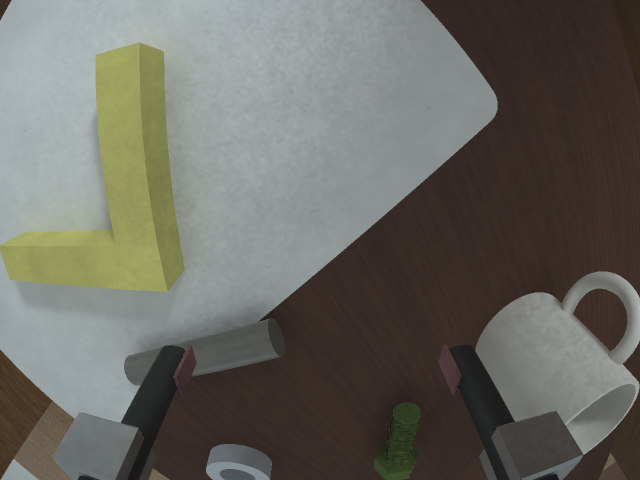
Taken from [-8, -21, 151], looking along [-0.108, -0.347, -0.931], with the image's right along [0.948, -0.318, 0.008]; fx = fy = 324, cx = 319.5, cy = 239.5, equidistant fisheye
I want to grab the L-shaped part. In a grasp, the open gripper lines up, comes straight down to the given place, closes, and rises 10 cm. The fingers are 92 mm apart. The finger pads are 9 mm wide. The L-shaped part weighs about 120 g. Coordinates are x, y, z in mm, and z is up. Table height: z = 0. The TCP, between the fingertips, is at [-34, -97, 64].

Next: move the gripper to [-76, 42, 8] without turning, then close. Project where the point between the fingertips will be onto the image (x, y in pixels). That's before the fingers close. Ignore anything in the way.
[137, 53]

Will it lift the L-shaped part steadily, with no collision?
Yes.

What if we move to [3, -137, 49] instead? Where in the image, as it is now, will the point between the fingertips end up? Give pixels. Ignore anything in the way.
[422, 374]

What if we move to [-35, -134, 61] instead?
[342, 414]
